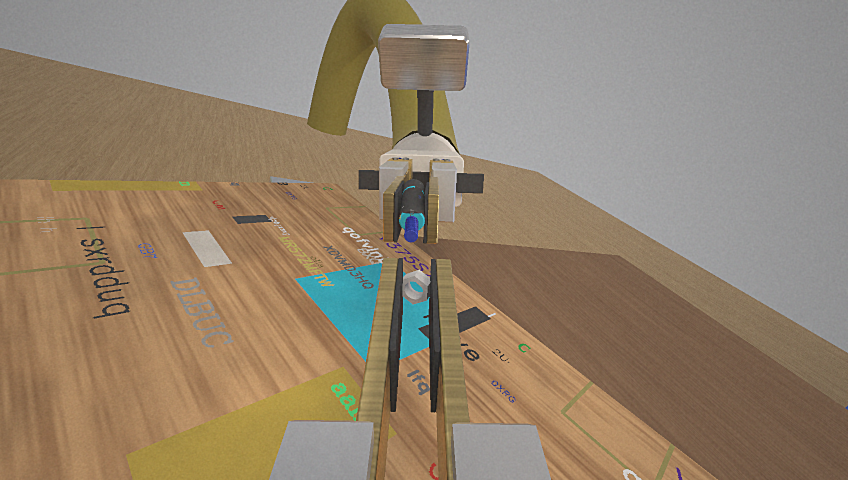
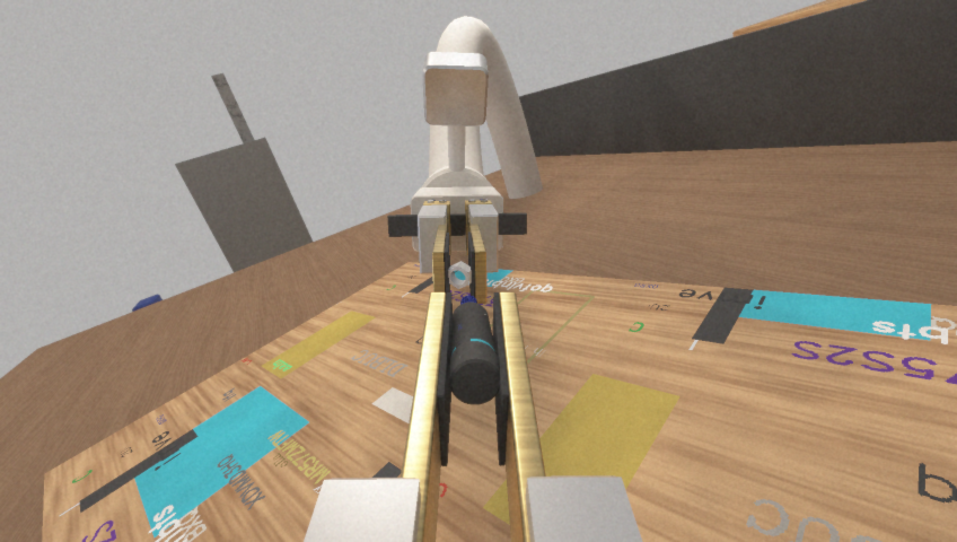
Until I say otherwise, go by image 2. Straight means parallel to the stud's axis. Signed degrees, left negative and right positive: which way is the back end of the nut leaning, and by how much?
+20°
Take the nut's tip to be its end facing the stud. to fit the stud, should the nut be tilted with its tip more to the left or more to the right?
right
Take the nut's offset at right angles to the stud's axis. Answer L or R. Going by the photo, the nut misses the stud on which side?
L
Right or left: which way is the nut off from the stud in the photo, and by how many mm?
Left, 4 mm
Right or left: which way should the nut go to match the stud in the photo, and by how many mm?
Right, 4 mm
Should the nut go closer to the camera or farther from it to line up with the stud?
Closer
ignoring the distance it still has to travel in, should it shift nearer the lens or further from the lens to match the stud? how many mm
nearer the lens, 1 mm
